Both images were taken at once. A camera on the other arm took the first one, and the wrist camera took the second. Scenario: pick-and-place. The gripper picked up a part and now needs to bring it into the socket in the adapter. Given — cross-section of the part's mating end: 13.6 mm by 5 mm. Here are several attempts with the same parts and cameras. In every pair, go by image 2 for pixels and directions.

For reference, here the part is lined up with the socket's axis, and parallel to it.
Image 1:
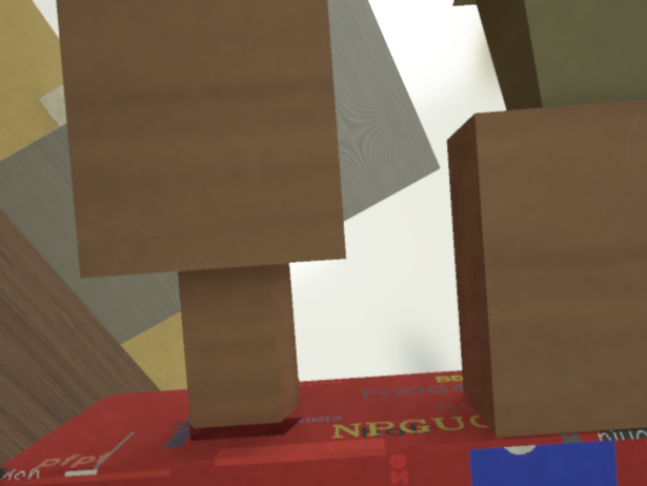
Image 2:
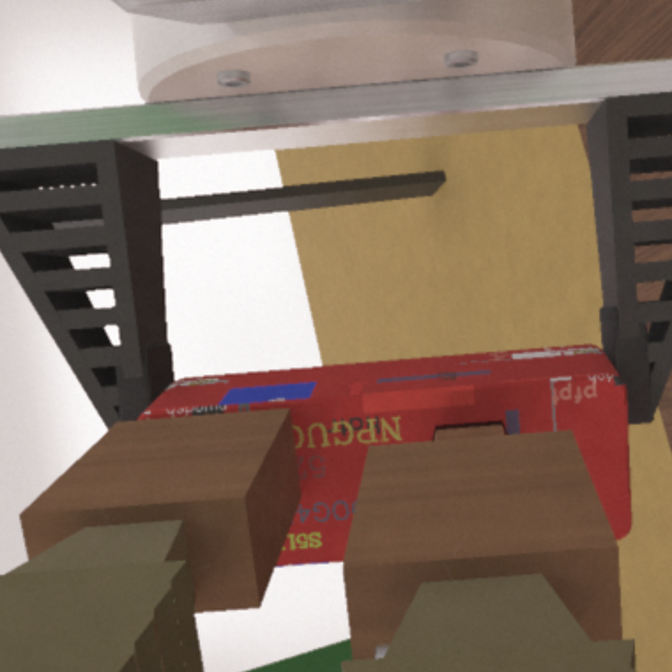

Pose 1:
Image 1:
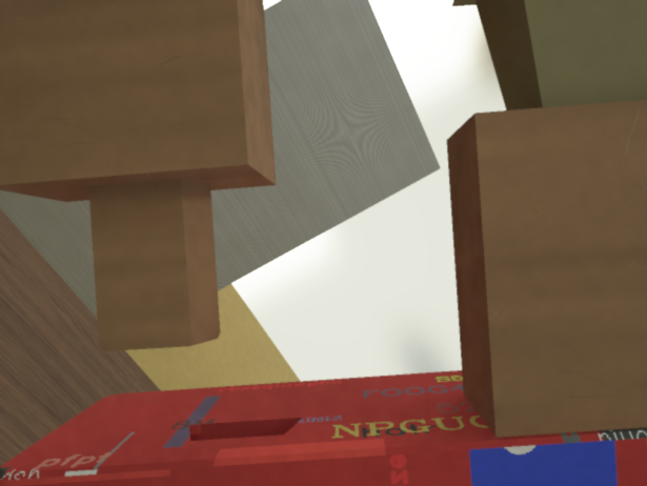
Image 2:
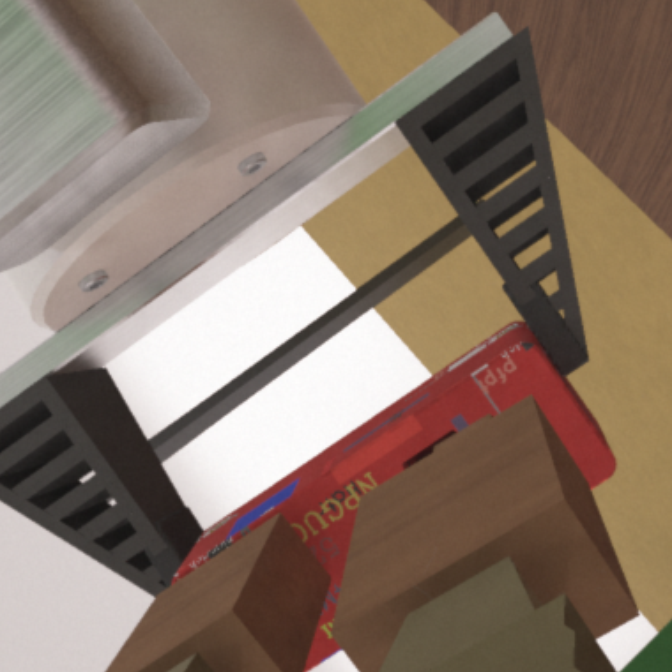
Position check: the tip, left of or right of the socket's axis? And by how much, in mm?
right, 5 mm

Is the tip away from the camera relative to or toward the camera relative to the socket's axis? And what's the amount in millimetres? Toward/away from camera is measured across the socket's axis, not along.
toward, 7 mm

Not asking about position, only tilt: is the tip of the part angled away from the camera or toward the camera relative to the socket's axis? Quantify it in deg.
toward, 2 degrees

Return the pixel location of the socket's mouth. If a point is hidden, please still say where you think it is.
[436, 459]

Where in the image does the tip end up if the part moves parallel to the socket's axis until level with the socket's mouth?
[469, 420]

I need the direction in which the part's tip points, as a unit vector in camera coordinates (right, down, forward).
[0.00, -0.22, 0.98]

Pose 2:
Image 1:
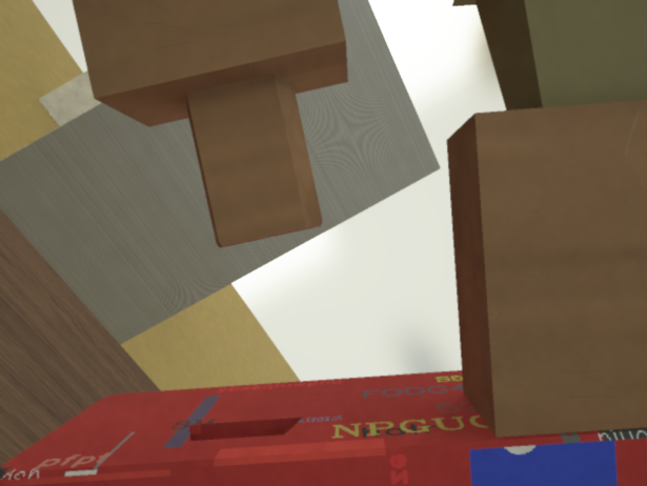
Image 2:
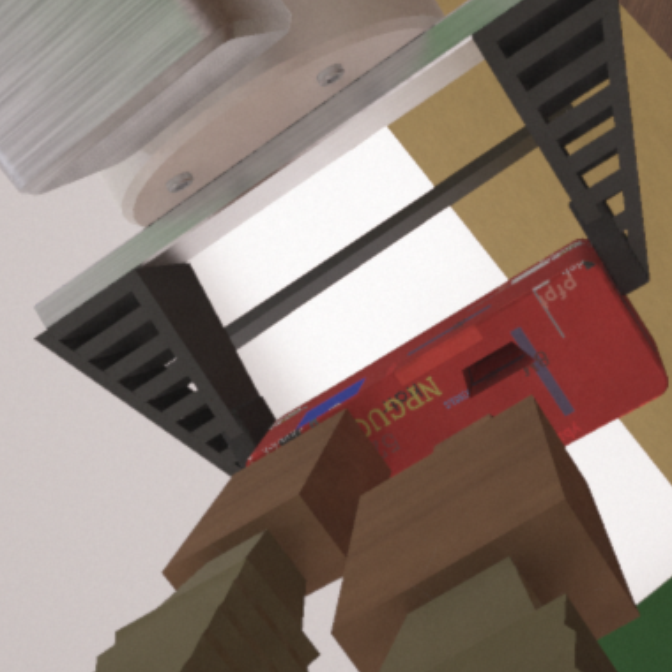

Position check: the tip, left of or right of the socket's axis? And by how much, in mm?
left, 2 mm

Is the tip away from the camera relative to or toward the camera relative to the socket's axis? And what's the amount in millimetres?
away, 5 mm

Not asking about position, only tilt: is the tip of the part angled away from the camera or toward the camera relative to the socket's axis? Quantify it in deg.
away, 5 degrees

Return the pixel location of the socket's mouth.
[494, 367]

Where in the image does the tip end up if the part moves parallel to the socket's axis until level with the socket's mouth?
[480, 389]

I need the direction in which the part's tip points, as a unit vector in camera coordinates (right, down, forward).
[0.00, -0.22, 0.98]
